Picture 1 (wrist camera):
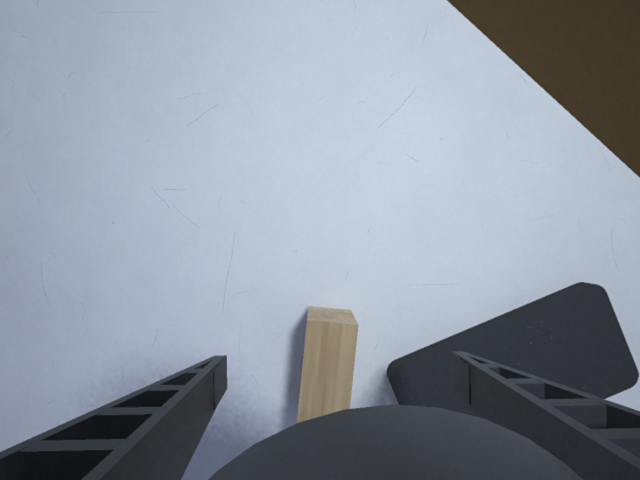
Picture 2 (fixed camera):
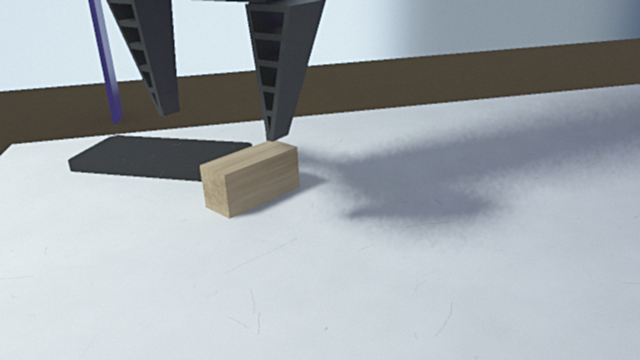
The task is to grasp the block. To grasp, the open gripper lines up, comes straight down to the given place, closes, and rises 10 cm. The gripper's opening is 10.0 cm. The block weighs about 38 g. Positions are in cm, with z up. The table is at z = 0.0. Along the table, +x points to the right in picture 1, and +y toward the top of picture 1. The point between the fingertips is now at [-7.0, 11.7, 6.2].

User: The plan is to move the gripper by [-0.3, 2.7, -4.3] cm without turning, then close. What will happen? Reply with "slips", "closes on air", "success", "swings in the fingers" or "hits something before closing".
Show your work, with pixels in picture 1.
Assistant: Open fingertips: [243, 293] and [412, 291]
Their height above the table: 1.9 cm
Way in: clear.
Between the pads: nothing. They close 0.5 cm to the side of it.
Answer: closes on air

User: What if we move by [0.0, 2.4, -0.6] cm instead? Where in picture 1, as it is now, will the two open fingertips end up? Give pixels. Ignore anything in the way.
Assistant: [230, 314] and [445, 310]

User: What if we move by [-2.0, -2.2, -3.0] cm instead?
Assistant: [206, 387] and [389, 384]
